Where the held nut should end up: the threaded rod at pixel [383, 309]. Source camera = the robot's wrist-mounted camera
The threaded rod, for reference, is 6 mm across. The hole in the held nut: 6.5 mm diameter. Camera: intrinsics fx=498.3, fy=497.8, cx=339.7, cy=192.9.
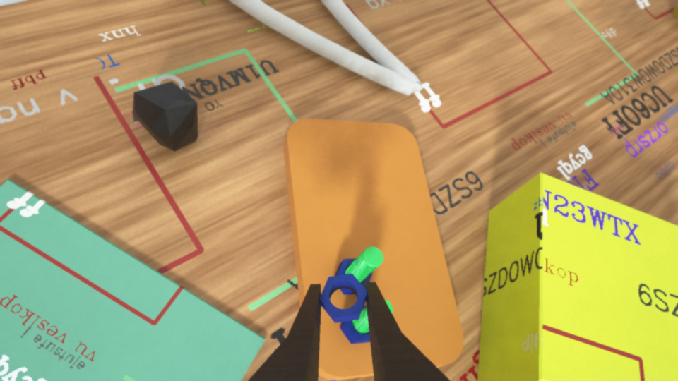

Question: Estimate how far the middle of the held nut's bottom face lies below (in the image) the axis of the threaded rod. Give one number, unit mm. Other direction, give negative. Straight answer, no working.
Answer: 1.2

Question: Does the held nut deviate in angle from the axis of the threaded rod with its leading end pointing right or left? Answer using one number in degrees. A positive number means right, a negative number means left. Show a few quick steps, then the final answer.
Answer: Leading end at (343, 301)
10 mm back along its center line: (343, 288)
If it were straight, that would be at (357, 289)
The difference has a component of 13.6 px left
At about 4.35 px/mm, that's 13.6 / 4.35 = 3.1 mm
Its tail end leans asin(3.1 / 10) = 18° that way, so its leading end points right
=> 18

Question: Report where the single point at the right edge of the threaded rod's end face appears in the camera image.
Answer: (393, 310)

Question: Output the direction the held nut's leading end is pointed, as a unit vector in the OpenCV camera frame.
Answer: [0.02, 0.48, 0.88]

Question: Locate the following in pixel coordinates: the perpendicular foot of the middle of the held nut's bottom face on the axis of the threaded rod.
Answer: (394, 301)

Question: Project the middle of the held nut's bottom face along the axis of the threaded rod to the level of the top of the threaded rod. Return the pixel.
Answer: (334, 309)
